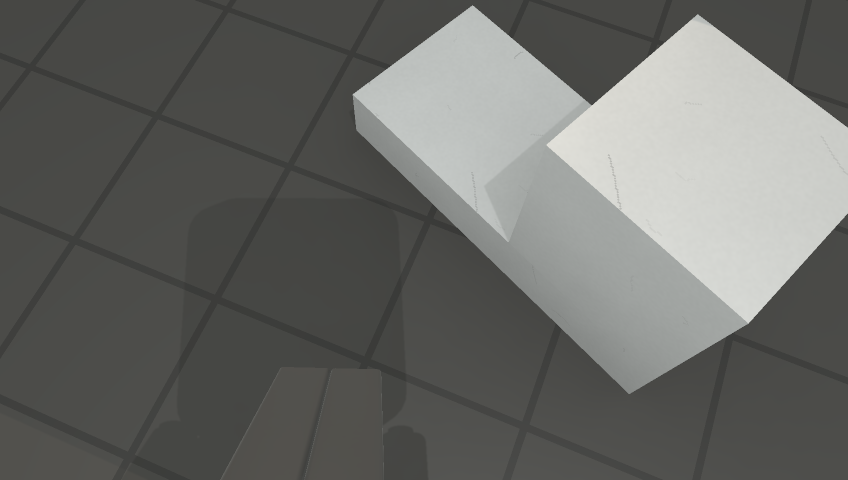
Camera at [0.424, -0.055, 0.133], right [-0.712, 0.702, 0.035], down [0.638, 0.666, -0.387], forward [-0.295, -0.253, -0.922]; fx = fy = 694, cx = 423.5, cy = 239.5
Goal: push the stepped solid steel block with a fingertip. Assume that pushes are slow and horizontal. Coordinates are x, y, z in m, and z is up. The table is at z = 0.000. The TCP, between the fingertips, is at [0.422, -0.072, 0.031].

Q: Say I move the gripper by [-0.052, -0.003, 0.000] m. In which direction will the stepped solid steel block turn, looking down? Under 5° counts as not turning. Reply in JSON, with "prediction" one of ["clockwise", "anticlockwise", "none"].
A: {"prediction": "clockwise"}

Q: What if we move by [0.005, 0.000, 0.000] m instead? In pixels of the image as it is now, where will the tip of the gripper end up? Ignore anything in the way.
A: [301, 454]

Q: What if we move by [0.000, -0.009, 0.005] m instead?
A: [286, 377]

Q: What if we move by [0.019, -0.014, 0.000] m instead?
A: [160, 448]

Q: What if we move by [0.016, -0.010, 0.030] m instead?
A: [115, 428]

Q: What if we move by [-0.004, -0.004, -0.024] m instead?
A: [346, 411]

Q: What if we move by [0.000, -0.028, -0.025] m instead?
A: [242, 334]
